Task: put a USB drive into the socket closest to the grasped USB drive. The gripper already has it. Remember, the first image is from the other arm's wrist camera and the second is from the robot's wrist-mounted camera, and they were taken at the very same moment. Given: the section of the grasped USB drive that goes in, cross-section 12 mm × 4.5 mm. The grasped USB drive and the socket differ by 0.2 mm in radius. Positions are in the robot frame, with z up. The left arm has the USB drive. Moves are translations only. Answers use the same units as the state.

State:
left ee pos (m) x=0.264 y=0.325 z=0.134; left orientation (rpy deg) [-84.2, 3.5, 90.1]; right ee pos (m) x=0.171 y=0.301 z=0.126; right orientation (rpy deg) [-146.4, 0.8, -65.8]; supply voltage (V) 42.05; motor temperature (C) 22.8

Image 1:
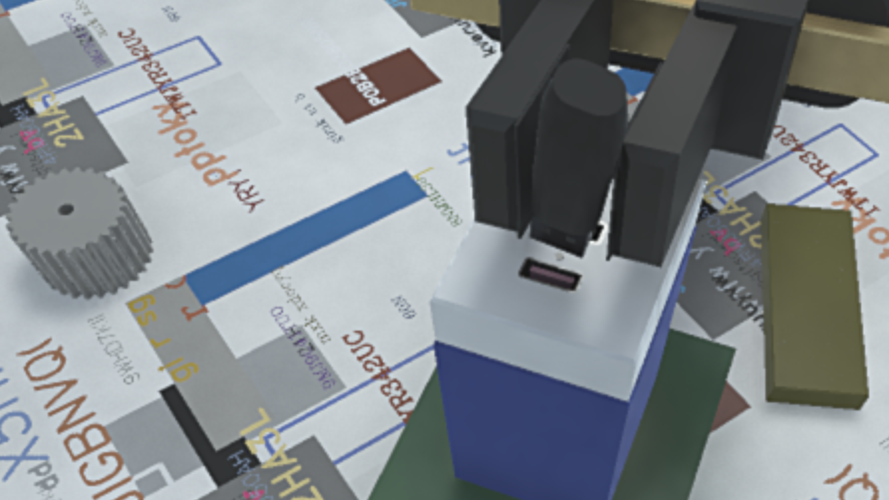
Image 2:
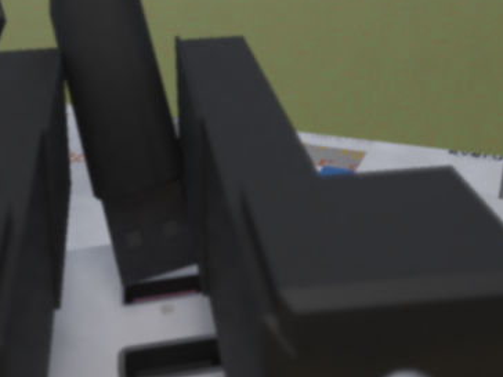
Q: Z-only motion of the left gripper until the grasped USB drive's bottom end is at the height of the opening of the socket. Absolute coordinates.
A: x=0.264 y=0.325 z=0.128
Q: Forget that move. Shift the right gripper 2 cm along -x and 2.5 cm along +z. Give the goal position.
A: x=0.151 y=0.301 z=0.151
